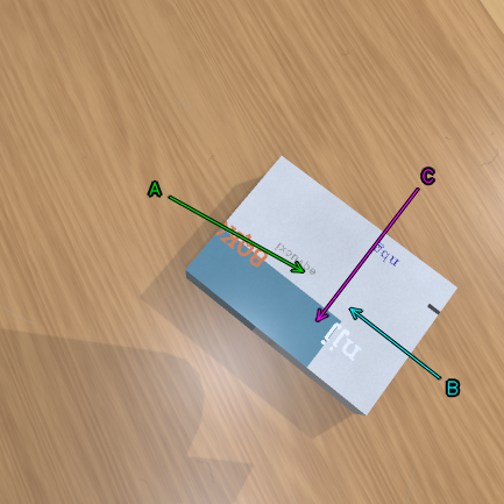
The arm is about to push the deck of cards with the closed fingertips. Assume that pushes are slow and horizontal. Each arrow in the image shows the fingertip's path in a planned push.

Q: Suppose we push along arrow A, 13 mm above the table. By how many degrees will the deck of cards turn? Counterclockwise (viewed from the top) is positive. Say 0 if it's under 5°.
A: 0
